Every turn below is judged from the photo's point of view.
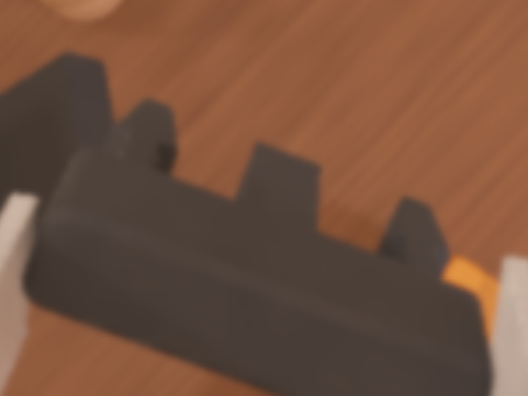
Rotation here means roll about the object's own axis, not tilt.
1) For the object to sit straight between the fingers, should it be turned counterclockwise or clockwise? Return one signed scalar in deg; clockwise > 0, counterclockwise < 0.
-14.2
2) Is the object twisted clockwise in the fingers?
Yes
